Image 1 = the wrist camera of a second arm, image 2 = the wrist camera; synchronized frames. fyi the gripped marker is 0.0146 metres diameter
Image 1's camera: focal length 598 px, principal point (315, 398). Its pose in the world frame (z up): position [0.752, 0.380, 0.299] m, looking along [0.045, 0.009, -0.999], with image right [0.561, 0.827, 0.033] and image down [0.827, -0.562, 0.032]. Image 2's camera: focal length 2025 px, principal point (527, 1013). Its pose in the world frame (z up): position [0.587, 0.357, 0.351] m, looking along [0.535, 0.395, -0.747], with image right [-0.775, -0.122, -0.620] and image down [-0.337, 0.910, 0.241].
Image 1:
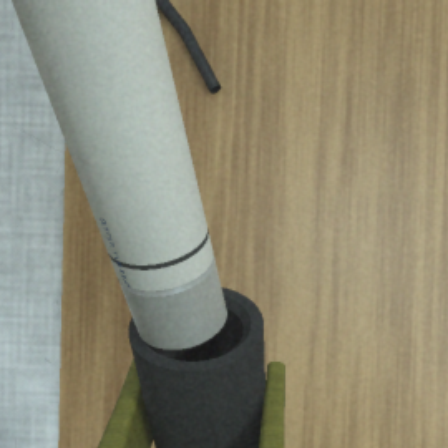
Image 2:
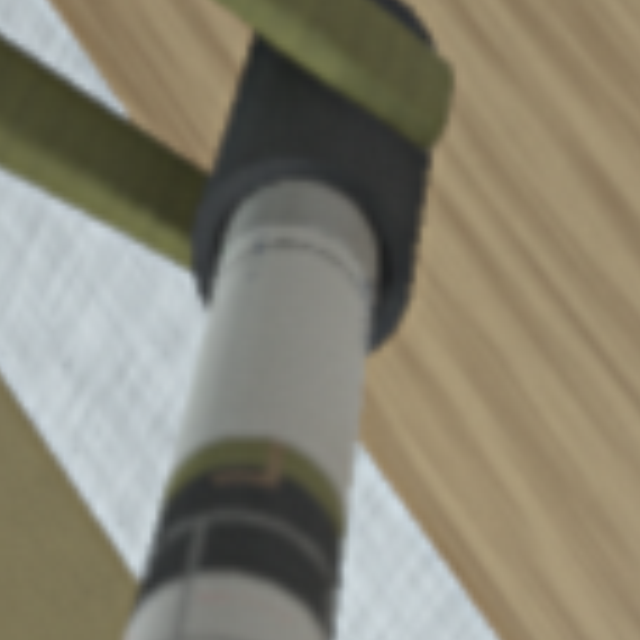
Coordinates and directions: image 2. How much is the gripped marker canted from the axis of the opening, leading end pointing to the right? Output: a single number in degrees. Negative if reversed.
-1

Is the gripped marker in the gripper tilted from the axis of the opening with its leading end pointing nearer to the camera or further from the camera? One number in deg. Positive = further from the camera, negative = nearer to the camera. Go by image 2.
7

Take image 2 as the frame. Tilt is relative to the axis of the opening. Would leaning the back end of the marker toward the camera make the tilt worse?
Yes

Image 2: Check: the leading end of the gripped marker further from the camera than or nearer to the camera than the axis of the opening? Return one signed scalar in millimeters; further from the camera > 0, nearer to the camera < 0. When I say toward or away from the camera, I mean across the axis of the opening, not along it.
-2.1

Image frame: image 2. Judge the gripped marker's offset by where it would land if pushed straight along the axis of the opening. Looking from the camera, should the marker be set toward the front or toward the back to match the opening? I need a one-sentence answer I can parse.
It should be set toward the back.

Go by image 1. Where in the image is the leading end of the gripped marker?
(184, 323)

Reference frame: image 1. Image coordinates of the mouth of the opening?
(196, 324)

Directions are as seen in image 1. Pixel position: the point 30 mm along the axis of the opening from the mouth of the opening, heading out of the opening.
(173, 144)

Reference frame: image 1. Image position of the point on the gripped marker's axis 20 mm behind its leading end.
(150, 213)

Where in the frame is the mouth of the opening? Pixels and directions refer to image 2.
(302, 269)

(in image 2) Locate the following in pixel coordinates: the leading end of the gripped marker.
(302, 253)

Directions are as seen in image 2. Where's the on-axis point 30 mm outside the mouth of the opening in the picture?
(264, 438)

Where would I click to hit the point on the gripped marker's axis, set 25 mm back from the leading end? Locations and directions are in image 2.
(282, 365)

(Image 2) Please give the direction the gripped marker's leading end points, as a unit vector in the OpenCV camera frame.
[-0.01, -0.67, 0.74]

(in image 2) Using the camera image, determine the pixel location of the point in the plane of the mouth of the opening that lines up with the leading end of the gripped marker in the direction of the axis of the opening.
(303, 249)

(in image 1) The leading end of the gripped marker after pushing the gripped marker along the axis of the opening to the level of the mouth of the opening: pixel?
(184, 327)
